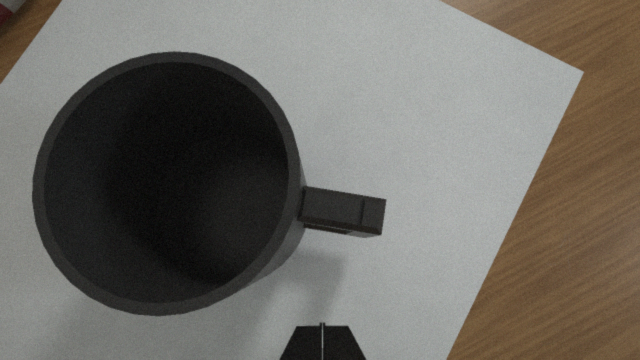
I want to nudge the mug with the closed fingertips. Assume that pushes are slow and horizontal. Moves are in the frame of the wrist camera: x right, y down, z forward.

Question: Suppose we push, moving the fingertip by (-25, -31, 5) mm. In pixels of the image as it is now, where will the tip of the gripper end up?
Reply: (242, 230)

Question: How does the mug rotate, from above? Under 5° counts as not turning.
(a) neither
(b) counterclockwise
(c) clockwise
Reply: a
